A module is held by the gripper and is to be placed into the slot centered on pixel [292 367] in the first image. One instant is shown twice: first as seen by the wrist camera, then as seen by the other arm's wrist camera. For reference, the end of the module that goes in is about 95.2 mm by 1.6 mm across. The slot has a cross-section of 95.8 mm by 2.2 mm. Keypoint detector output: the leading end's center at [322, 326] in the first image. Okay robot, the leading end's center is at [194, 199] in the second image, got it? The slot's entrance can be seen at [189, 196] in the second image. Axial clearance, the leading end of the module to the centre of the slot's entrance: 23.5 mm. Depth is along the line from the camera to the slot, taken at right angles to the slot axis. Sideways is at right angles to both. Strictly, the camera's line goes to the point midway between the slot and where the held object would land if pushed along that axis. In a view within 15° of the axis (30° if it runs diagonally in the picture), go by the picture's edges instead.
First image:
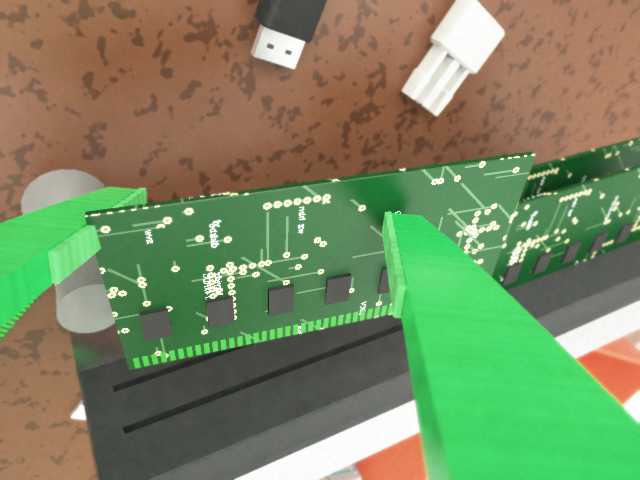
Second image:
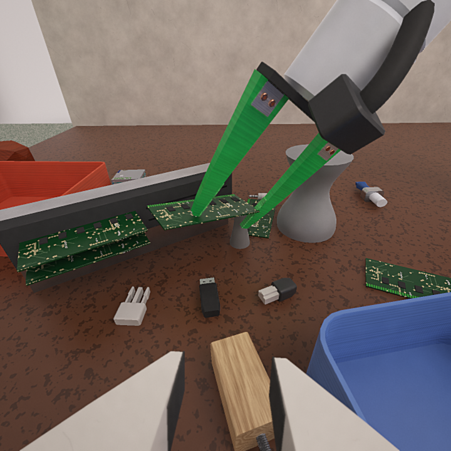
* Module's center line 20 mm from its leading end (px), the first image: [328, 269]
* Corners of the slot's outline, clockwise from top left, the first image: [130, 424], [419, 317], [423, 321], [131, 431]
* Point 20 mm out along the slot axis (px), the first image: [293, 321]
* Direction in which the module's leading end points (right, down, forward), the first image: [-0.05, 0.77, 0.64]
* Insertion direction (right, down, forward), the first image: [-0.04, 0.77, 0.64]
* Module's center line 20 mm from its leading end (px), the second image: [203, 208]
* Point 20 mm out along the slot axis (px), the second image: [197, 204]
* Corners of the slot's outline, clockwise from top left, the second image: [147, 207], [225, 185], [225, 187], [148, 209]
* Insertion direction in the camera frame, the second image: [-0.53, -0.47, 0.71]
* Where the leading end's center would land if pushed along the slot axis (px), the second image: [184, 191]
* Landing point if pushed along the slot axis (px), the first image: [318, 382]

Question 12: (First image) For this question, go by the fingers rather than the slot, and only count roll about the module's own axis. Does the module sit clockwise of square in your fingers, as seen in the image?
No

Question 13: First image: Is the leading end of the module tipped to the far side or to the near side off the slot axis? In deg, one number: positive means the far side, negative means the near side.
0

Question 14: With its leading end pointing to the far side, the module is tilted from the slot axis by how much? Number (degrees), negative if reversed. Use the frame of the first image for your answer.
0

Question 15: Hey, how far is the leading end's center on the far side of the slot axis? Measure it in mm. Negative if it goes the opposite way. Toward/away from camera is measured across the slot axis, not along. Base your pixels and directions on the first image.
-4.5

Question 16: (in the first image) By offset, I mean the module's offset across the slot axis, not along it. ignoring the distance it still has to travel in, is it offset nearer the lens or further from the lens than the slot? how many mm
nearer the lens, 4.5 mm

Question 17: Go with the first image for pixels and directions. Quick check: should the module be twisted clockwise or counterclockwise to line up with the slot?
counterclockwise

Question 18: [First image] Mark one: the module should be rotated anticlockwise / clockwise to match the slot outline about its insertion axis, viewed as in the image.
anticlockwise
